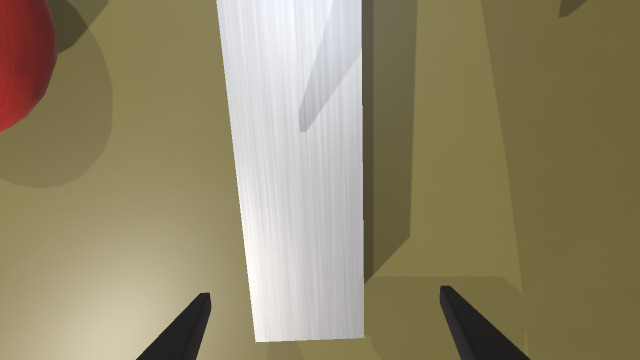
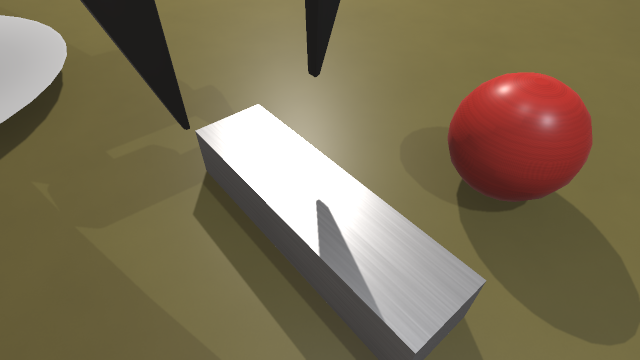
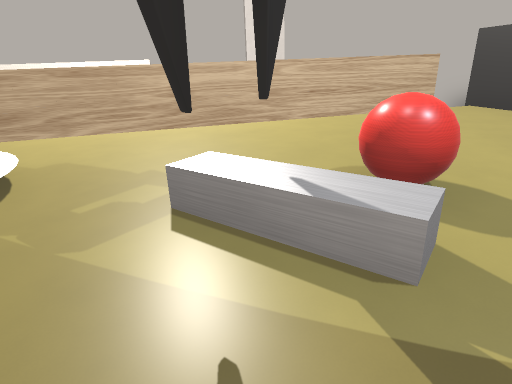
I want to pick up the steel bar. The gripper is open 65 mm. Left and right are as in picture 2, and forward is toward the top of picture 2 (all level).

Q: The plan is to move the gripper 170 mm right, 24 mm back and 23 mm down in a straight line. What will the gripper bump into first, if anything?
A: The ball
